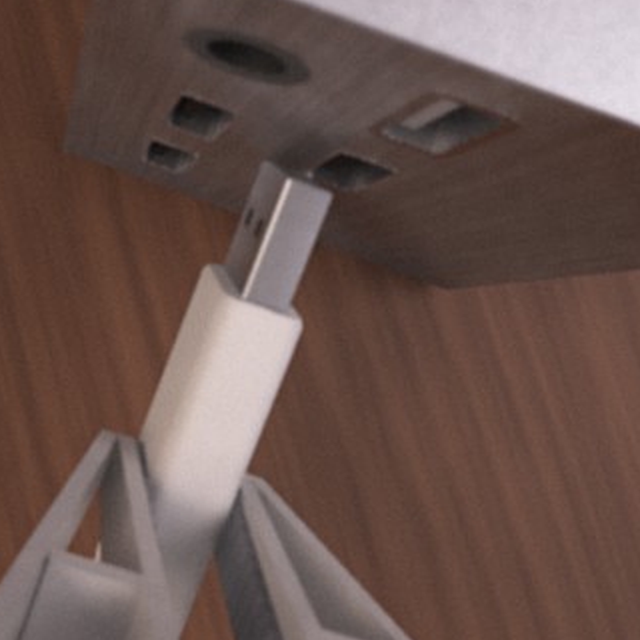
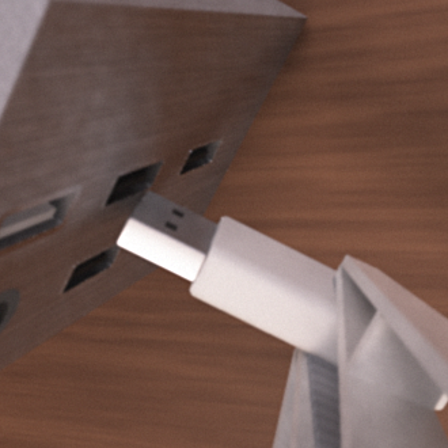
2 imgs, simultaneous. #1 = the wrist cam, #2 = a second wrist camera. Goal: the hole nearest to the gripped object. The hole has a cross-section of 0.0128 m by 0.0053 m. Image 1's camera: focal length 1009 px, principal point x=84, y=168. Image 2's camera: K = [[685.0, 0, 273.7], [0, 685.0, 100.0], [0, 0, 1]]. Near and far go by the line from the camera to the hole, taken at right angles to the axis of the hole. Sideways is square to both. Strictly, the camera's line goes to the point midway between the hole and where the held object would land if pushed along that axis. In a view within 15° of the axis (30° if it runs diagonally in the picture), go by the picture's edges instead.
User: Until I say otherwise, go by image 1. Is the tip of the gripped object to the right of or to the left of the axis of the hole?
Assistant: left
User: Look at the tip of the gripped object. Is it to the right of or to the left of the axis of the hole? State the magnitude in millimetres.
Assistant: left, 4.5 mm
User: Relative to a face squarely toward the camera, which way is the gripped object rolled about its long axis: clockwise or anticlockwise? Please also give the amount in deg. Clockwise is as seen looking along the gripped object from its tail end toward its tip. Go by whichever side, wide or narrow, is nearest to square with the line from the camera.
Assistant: clockwise, 14.9 degrees
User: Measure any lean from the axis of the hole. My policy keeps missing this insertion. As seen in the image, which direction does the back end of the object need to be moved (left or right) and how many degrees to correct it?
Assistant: Right, 3.4 degrees
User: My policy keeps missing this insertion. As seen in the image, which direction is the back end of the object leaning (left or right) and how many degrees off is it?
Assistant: Left, 3.4 degrees
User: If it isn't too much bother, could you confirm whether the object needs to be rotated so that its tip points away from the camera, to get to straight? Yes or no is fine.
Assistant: Yes
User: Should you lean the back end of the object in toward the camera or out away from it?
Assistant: toward
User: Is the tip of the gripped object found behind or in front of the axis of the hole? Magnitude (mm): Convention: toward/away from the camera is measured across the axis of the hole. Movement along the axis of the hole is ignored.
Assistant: in front, 1.0 mm
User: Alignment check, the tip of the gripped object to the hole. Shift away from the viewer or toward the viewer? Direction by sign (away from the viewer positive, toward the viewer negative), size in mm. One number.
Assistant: 1.0
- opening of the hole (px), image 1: x=347, y=172
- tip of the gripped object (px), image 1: x=297, y=175
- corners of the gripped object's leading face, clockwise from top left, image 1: x=263, y=158, x=304, y=173, x=335, y=193, x=288, y=177
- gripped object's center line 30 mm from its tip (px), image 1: x=188, y=455
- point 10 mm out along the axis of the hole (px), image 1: x=316, y=271
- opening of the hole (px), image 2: x=135, y=182
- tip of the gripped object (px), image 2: x=132, y=215
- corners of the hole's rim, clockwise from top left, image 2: x=118, y=175, x=164, y=159, x=150, y=187, x=103, y=207
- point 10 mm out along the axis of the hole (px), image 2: x=190, y=220
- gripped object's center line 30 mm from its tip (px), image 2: x=316, y=306
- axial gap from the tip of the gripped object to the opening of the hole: 1.9 mm
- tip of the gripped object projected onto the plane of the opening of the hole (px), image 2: x=122, y=207
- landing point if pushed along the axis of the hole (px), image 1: x=303, y=156
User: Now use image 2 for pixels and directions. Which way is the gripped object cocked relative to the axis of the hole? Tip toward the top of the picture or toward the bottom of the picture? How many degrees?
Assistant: down, 8.6 degrees
